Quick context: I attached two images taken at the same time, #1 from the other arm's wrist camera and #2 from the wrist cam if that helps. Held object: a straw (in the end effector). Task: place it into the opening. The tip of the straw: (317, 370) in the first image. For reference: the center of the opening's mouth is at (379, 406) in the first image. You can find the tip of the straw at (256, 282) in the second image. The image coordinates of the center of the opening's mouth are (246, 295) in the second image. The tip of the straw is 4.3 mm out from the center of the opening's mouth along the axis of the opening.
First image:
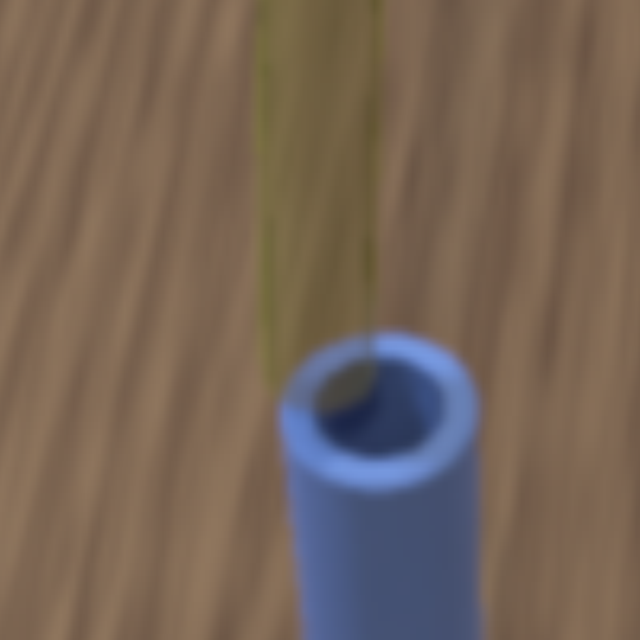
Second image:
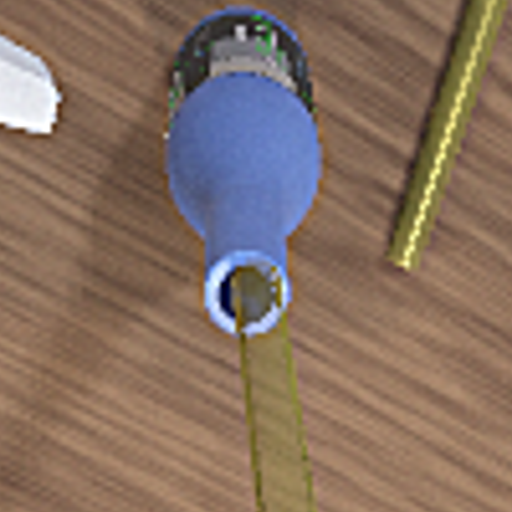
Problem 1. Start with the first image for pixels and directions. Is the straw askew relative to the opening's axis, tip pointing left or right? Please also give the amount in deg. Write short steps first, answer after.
Tip at (317, 370)
20 mm back along its center line: (318, 153)
If it were straight, that would be at (299, 171)
The difference has a component of 19.9 px right
At about 15.87 px/mm, that's 19.9 / 15.87 = 1.3 mm
Its rear end leans asin(1.3 / 20) = 4° that way, so its tip points left
So: Left, 4 degrees
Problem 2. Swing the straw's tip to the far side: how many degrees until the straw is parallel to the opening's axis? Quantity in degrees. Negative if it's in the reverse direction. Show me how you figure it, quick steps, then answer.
Tip at (317, 370)
20 mm back along its center line: (318, 153)
If it were straight, that would be at (299, 171)
The difference has a component of 17.1 px to the far side
At about 11.74 px/mm, that's 17.1 / 11.74 = 1.5 mm
Its rear end leans asin(1.5 / 20) = 4° that way, so its tip points to the near side
So: +4
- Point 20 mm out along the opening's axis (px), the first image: (366, 213)
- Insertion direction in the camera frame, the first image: [0.07, 0.57, 0.82]
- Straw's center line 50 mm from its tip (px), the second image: (279, 456)
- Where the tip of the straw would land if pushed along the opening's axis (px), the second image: (255, 271)
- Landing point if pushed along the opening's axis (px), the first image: (320, 409)
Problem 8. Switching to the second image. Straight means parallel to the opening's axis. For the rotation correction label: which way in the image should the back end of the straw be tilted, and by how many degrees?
Left, 3°
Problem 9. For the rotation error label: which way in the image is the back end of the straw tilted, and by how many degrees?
Right, 3°
